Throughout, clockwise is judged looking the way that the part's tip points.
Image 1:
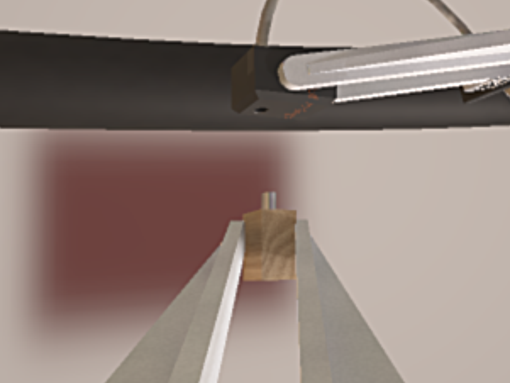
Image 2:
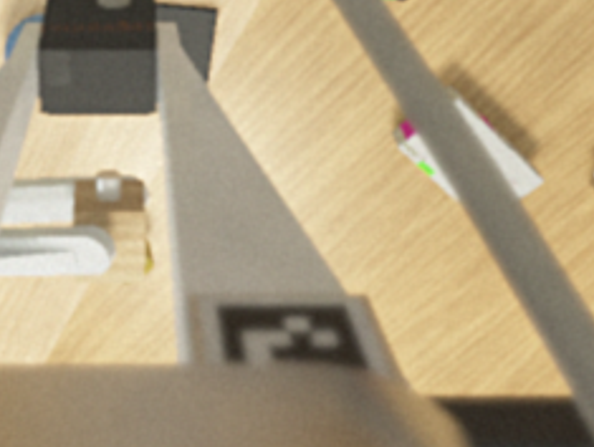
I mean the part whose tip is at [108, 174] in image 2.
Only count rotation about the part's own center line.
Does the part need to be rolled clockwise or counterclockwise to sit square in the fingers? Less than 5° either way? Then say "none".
counterclockwise
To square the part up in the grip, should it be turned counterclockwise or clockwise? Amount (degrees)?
counterclockwise, 24°
